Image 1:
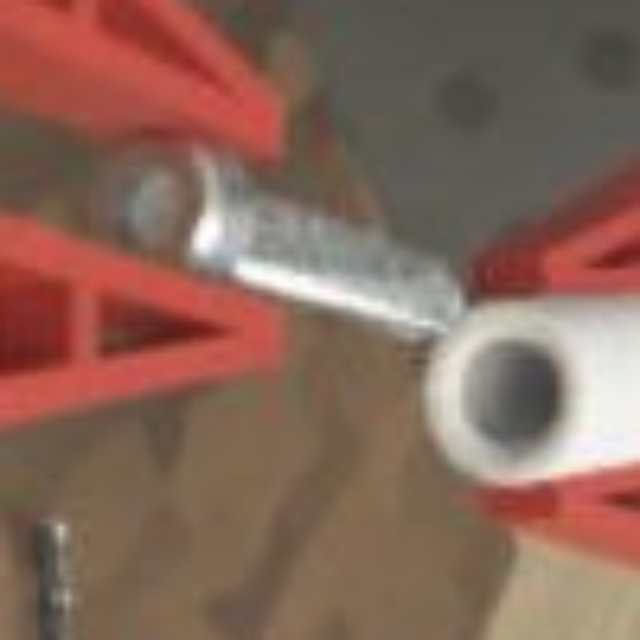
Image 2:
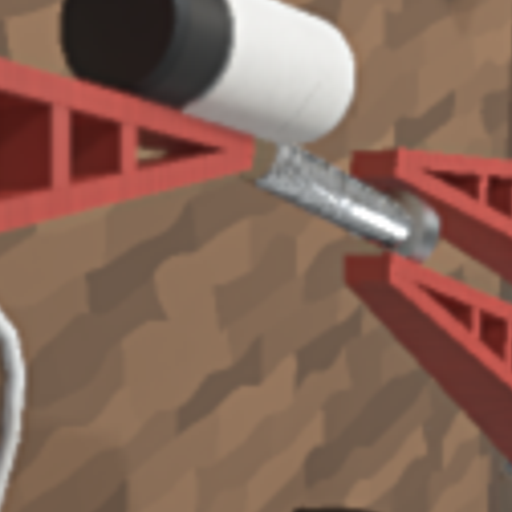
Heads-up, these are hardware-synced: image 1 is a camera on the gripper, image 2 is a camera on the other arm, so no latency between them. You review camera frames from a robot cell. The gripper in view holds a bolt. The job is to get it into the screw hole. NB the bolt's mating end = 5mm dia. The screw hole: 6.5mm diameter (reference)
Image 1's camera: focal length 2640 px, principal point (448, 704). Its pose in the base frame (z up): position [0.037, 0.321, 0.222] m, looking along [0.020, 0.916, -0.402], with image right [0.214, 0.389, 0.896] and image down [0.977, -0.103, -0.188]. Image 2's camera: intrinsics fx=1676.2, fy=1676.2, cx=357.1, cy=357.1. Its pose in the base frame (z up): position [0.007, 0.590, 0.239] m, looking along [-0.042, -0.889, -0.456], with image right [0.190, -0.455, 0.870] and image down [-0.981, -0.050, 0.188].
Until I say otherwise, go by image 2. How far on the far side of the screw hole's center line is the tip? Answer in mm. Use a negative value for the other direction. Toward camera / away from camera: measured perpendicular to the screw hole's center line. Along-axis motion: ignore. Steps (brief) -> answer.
Image 2: tip at (254, 154), screw hole at (297, 80)
Image 1: tip at (426, 297), screw hole at (502, 393)
Let g be the gap along the axis, d the offset away from image 2's camera, and s the offset downward in image 2
s ≈ 7.0 mm
In image 2 it looks -1.6 mm out along the axis: 0.47 g - 0.88 d + 0.05 s = -1.6
In image 1 it looks 3.9 mm out along the axis: 0.41 g + 0.88 d + 0.22 s = 3.9
Solving: g = 0.5 mm, d = 2.5 mm
Answer: 2.5

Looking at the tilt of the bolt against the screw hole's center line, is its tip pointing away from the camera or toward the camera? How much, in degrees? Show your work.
Tip at (254, 154)
30 mm back along its center line: (396, 229)
If it were straight, that would be at (392, 186)
The difference has a component of 17.6 px toward the camera
At about 8.96 px/mm, that's 17.6 / 8.96 = 2.0 mm
Its back end leans asin(2.0 / 30) = 4° that way, so its tip points away from the camera
Answer: Away, 4°
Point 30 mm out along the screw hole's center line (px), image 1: (252, 422)
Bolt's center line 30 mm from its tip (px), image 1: (170, 213)
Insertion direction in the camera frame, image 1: [0.43, -0.15, 0.89]
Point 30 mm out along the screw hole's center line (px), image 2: (430, 125)
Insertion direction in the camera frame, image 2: [-0.41, 0.00, -0.91]
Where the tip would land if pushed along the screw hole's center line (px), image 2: (251, 153)
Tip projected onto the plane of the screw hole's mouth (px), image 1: (429, 297)

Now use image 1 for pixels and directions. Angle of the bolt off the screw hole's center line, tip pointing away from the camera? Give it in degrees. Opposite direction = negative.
1
